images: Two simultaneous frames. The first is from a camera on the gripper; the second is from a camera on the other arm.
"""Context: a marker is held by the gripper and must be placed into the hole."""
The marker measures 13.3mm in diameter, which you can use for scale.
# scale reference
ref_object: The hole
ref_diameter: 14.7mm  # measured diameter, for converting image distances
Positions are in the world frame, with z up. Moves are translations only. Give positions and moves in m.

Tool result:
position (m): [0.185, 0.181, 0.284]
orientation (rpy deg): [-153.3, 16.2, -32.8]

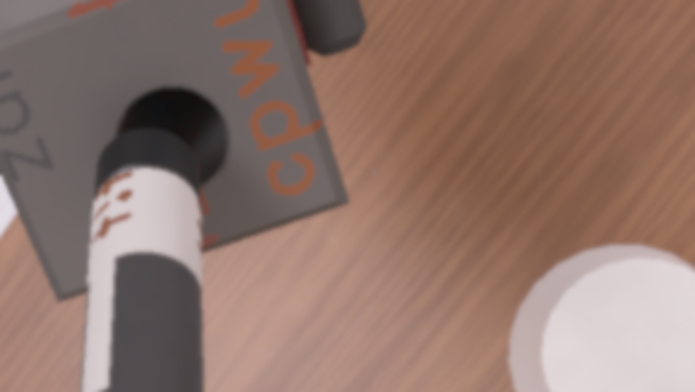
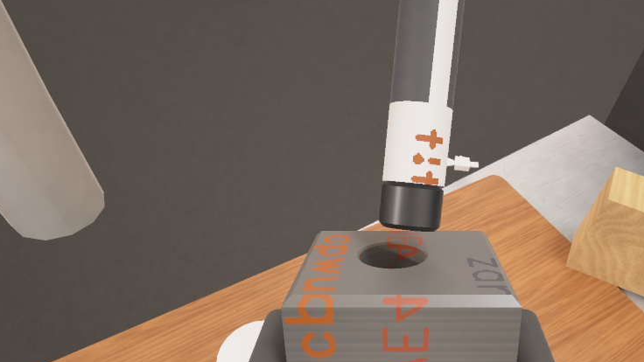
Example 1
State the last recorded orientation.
[-153.3, 16.2, -32.8]

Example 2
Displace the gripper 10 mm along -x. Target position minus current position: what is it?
[-0.010, 0.000, 0.000]
